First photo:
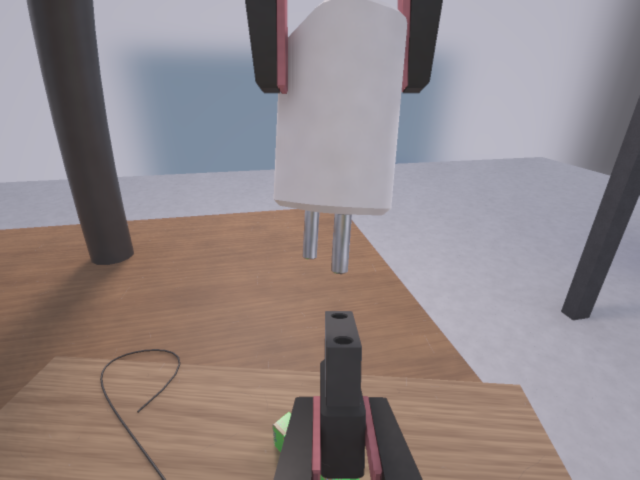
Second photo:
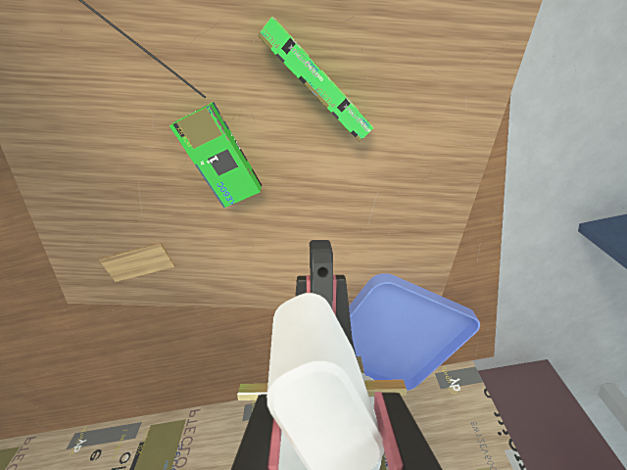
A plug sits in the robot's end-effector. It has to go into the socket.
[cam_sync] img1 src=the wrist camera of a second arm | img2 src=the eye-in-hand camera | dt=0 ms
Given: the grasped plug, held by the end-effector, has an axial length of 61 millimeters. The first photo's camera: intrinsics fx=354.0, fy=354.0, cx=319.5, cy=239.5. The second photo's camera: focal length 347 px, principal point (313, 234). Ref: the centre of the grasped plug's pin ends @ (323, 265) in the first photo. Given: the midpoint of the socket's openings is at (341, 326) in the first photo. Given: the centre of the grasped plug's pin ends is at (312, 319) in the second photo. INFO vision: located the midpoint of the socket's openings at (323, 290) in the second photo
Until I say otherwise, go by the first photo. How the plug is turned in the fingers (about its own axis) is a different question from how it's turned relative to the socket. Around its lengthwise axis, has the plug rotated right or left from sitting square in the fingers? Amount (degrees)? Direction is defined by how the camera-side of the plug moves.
27 degrees right
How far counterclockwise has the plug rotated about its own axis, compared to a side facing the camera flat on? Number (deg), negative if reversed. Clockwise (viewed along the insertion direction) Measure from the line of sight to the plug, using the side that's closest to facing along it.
27
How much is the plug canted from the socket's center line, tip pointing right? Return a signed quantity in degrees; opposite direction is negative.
-3
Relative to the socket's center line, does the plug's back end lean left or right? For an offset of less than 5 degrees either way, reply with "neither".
neither
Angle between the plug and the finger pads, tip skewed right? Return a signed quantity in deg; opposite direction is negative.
-3
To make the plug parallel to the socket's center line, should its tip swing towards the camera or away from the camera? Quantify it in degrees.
0 degrees
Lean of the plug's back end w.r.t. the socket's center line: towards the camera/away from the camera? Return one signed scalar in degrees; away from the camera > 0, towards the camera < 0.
0
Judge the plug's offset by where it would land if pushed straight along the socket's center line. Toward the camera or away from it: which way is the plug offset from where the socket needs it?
Toward
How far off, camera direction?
4.6 mm too close to the camera.
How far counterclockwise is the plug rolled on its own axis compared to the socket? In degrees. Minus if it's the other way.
25
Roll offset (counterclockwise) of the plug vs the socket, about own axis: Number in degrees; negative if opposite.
25
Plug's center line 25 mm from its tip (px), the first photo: (328, 174)
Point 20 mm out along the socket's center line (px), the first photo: (342, 261)
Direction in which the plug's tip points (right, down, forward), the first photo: [-0.06, 0.99, 0.13]
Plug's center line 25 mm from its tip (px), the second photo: (317, 351)
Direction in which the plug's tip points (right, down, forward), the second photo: [-0.07, -0.24, 0.97]
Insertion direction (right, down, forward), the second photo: [-0.02, -0.25, 0.97]
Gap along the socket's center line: 19.8 mm
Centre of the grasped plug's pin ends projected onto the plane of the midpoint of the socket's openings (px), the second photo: (311, 299)
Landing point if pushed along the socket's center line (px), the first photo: (322, 332)
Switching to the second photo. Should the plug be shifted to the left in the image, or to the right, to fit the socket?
It should be shifted to the right.
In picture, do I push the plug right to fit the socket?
Yes
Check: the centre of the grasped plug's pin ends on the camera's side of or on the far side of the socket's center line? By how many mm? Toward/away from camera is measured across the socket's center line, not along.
4.1 mm to the far side
